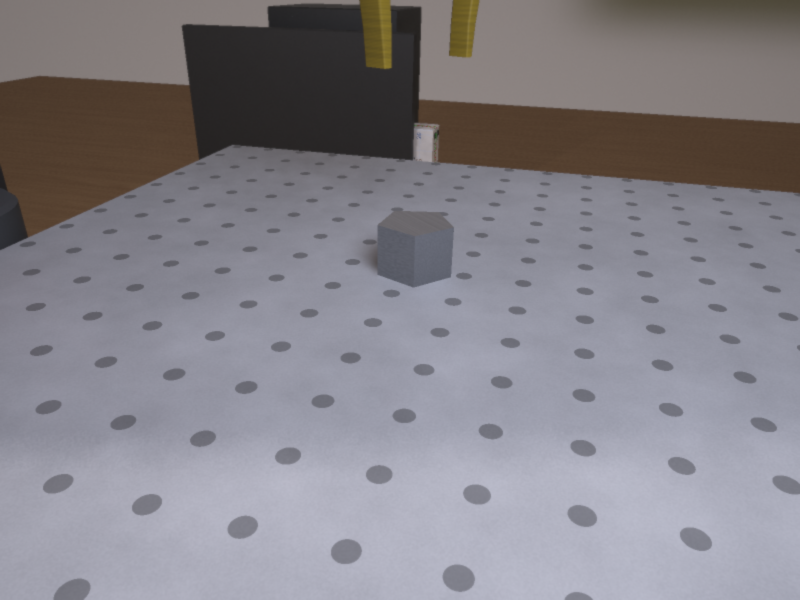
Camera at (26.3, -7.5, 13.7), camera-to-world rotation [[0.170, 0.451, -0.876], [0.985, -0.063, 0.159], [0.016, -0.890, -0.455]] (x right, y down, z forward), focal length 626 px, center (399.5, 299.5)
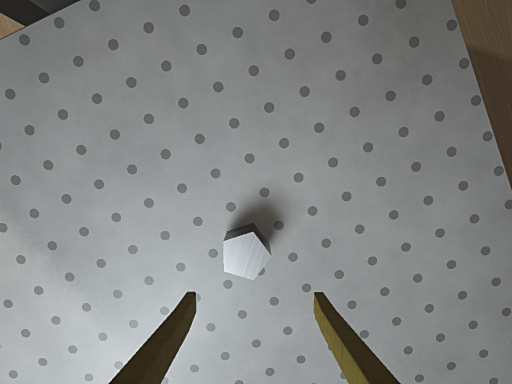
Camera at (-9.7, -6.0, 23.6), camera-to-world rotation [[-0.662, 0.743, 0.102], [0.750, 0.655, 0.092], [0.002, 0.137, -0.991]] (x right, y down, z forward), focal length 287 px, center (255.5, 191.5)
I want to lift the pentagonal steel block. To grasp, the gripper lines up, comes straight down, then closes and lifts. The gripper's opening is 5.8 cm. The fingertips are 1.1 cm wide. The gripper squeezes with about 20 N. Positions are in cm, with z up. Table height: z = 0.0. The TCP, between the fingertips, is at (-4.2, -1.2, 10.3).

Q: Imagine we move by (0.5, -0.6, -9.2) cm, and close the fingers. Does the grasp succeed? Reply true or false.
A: true

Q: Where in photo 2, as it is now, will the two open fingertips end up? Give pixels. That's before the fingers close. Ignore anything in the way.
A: (209, 242) and (281, 242)

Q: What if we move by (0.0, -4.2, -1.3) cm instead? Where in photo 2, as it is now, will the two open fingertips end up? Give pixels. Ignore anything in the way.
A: (139, 239) and (249, 240)
